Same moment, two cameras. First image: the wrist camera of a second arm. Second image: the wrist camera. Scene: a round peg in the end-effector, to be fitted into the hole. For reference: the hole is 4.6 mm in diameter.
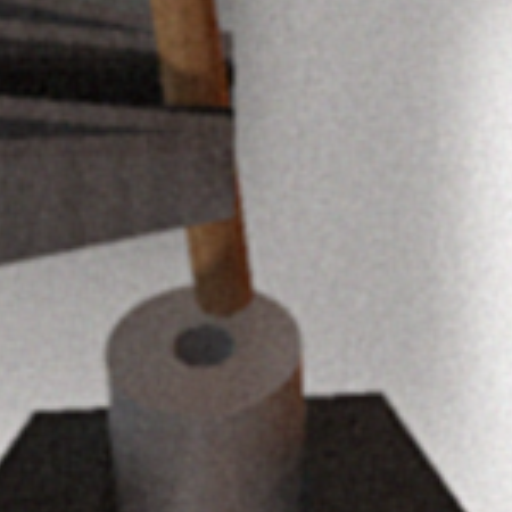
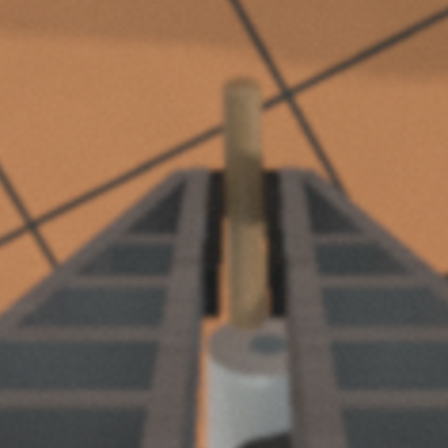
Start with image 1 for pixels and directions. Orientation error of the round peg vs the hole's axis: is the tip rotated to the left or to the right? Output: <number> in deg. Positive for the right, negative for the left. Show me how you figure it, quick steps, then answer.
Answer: Tip at [225, 302]
20 mm back along its center line: [192, 64]
If it were straight, that would be at [213, 64]
The difference has a component of 21.3 px to the left
At about 14.63 px/mm, that's 21.3 / 14.63 = 1.5 mm
Its back end leans asin(1.5 / 20) = 4° that way, so its tip points to the right
Answer: 4

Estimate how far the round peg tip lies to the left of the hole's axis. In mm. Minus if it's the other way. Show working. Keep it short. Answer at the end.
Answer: Tip at [225, 302], hole at [203, 345]
Gap along the axis ≈ 1.7 mm
Pushed straight in, it lands at [226, 322]
Its miss has a component of 24.3 px to the right
Scale that way ≈ 13.79 px/mm
Offset = 24.3 / 13.79 = 1.8 mm
Answer: -1.8

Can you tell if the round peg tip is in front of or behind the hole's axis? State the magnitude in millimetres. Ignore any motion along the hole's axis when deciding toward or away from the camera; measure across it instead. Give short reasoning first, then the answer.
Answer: Image 1: tip at [225, 302], hole at [203, 345]
Image 2: tip at [246, 323], hole at [269, 344]
Let g be the gap along the axis, d the offset away from image 1's camera, and s the offset to the right in image 1
s ≈ 1.8 mm
In image 1 it looks 2.9 mm out along the axis: 0.77 g + 0.63 d - 0.01 s = 2.9
In image 2 it looks -2.5 mm across the axis (right is positive): -1.0 d - 0.05 s = -2.5
Solving: g = 1.8 mm, d = 2.4 mm
Answer: 2.4 mm behind

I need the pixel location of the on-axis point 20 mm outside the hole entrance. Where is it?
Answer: [189, 106]

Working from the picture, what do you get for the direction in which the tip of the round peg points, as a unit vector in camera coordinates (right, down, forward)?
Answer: [0.10, 0.92, 0.37]

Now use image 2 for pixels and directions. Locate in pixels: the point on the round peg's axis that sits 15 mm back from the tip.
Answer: [244, 202]

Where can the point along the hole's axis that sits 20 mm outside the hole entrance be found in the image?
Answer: [268, 176]

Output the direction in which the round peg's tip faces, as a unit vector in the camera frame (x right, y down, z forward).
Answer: [0.02, 0.96, 0.28]

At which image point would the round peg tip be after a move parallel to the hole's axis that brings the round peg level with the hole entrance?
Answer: [247, 337]

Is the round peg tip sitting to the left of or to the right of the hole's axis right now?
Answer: left

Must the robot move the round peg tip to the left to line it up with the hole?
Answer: no
